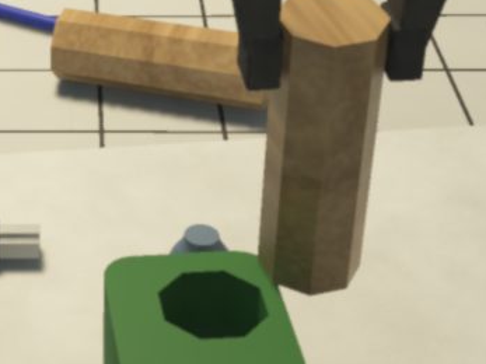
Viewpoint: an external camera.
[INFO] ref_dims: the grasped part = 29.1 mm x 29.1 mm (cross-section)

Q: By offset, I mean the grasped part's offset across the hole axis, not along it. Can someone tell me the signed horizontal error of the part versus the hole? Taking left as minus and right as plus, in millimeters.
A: +27.8 mm

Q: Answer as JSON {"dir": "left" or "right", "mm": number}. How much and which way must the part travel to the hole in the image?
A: {"dir": "left", "mm": 27.8}

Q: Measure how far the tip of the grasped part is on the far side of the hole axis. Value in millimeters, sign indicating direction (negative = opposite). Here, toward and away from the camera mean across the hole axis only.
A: +24.0

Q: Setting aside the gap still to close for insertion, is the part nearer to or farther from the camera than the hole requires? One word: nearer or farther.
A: farther

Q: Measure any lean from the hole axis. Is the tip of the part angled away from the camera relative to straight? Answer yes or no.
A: yes

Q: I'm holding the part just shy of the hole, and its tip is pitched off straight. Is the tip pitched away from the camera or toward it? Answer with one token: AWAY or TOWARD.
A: AWAY
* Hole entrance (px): (212, 303)
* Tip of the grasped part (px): (308, 261)
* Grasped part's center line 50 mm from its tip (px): (320, 133)
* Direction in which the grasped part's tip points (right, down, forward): [0.06, 0.85, 0.53]
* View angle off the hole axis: 50.7 degrees
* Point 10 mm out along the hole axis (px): (214, 277)
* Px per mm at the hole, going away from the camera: 2.1
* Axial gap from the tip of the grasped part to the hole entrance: 1.5 mm
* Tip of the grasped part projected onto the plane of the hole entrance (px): (307, 265)
